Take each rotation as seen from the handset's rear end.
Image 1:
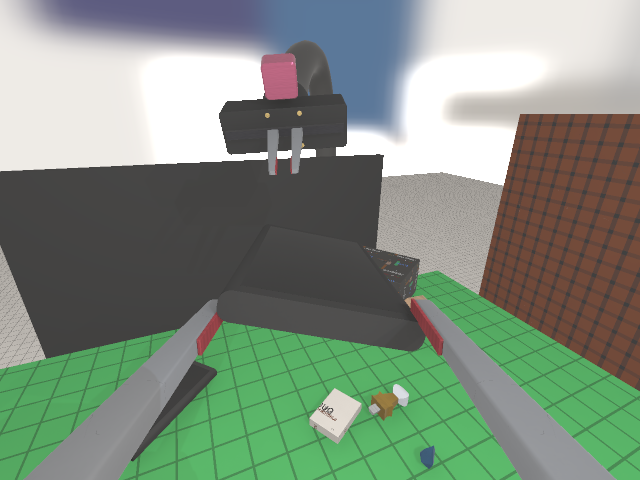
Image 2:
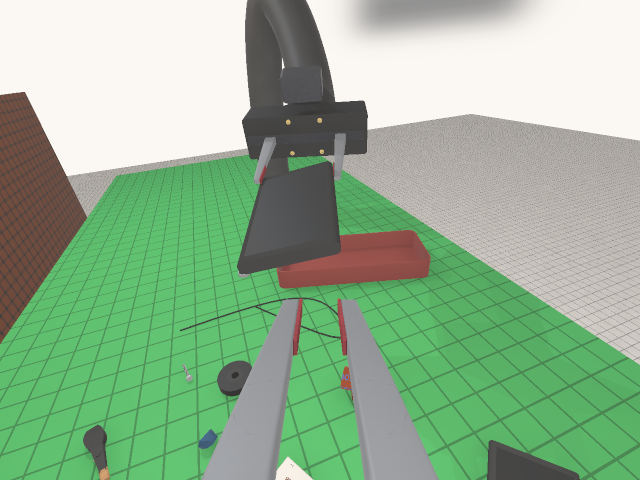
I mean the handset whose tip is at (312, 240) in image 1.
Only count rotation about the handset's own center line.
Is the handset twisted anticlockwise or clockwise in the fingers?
Clockwise
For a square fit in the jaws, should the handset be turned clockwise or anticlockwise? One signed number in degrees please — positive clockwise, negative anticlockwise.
-12
